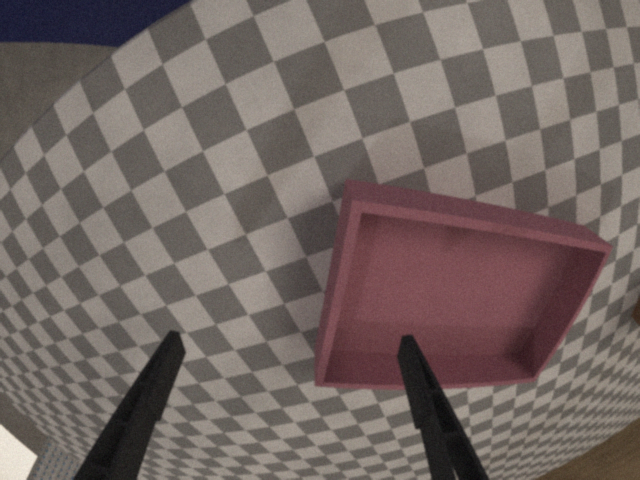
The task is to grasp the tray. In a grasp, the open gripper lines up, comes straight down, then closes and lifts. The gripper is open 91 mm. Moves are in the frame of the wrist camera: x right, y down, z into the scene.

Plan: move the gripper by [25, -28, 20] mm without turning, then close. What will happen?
It's held firmly, and lifts cleanly.

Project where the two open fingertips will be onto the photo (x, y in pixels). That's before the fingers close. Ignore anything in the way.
[247, 274] and [440, 274]

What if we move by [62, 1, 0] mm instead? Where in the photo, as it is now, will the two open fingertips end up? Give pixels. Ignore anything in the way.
[329, 351] and [523, 336]

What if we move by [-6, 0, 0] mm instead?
[171, 340] and [385, 346]

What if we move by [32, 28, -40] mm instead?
[238, 460] and [502, 441]

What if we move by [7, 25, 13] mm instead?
[212, 383] and [404, 384]

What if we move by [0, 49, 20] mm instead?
[208, 417] and [383, 420]

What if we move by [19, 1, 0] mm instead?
[224, 348] and [440, 346]
